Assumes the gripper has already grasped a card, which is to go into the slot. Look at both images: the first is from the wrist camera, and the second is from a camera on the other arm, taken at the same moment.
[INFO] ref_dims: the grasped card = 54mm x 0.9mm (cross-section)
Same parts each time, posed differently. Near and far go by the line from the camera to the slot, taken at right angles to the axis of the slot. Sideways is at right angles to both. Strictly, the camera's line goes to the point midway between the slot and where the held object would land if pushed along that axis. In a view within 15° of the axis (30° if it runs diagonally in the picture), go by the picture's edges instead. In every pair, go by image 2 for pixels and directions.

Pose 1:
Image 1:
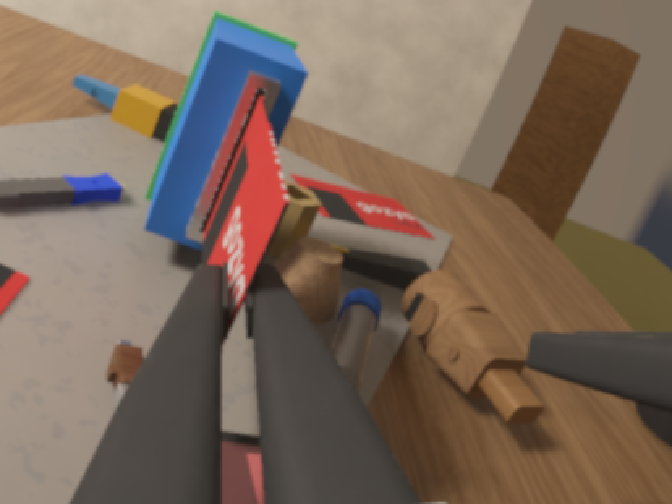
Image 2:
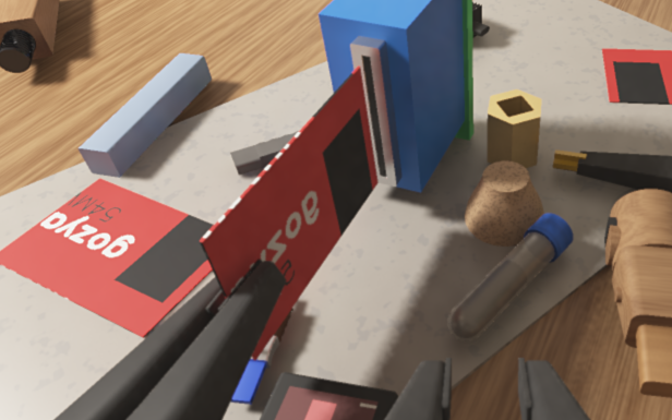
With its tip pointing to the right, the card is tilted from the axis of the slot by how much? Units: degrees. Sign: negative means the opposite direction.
0
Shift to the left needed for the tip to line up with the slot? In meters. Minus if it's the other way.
-0.0001
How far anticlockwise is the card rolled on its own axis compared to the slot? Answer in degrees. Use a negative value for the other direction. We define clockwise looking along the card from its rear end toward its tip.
0
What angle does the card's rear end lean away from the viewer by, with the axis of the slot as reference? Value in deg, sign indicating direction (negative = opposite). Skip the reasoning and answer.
0
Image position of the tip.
(369, 128)
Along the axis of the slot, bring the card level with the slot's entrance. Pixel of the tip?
(375, 121)

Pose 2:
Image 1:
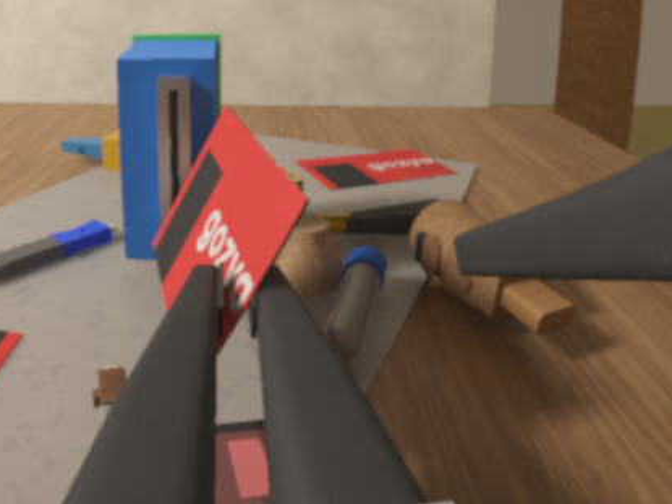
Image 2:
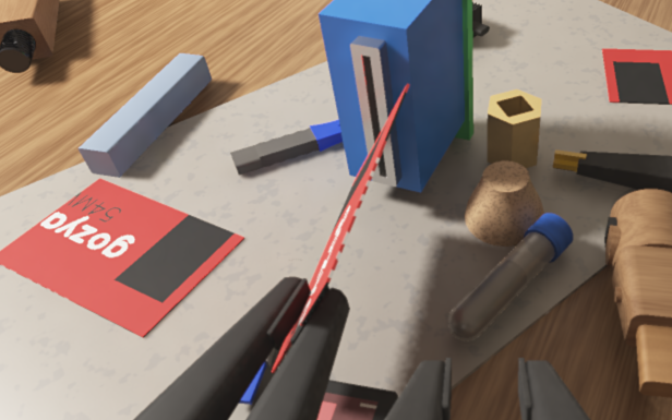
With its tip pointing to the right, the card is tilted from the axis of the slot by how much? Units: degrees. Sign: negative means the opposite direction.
-9
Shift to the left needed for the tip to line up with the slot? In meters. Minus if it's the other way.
0.0046
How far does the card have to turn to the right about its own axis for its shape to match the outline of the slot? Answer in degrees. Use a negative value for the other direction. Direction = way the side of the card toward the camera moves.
-28
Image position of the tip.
(380, 135)
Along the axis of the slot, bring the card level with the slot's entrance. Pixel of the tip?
(388, 124)

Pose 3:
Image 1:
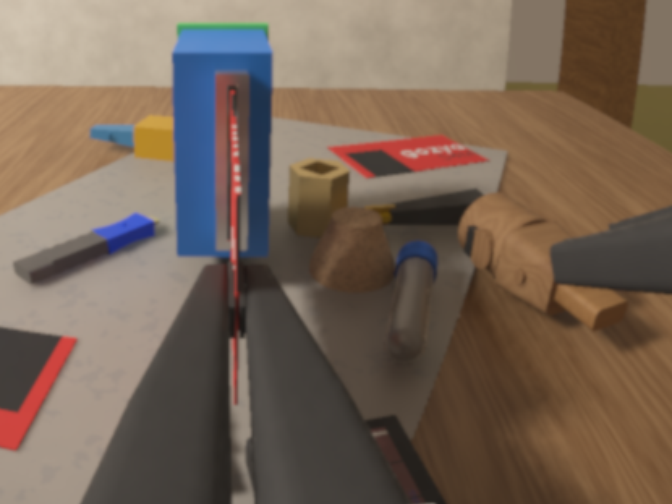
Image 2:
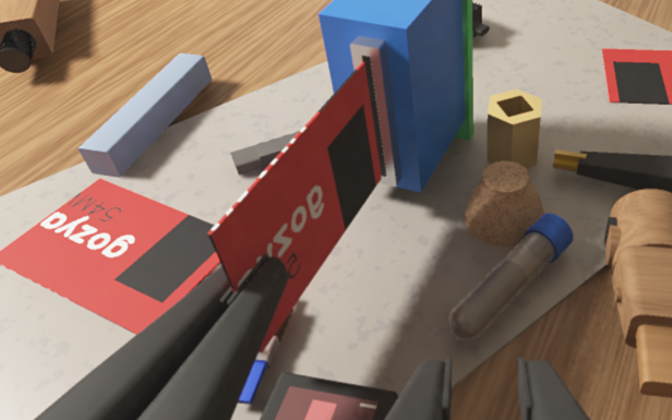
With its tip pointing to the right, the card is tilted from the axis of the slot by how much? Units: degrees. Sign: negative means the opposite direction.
0
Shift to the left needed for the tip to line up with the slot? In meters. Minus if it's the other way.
0.0000
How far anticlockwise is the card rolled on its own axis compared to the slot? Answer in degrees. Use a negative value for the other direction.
0
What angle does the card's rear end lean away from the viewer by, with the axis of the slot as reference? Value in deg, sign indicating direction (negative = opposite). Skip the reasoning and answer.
0
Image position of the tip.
(372, 124)
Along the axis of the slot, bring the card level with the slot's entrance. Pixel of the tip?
(375, 121)

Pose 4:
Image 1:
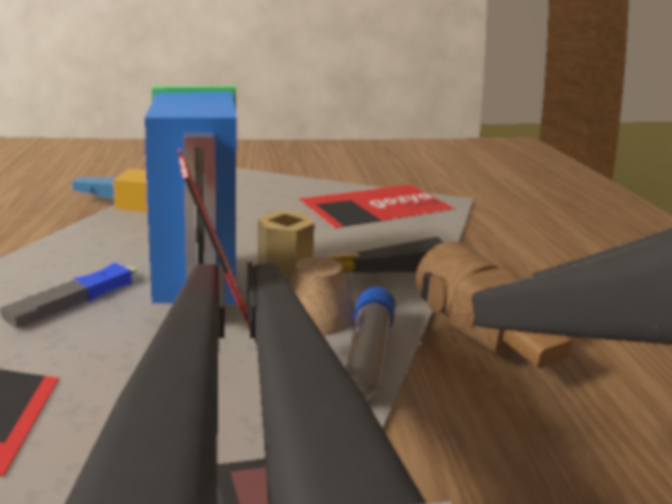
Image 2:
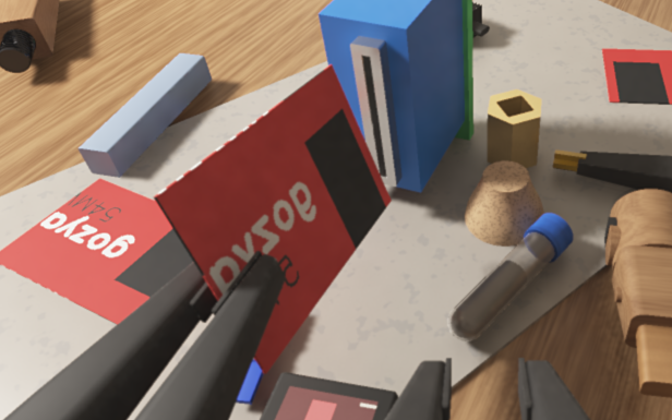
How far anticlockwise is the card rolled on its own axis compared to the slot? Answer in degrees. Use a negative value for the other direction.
22
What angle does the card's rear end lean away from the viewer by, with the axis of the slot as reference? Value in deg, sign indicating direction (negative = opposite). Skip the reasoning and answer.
-11
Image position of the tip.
(362, 136)
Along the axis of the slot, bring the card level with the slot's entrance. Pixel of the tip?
(382, 110)
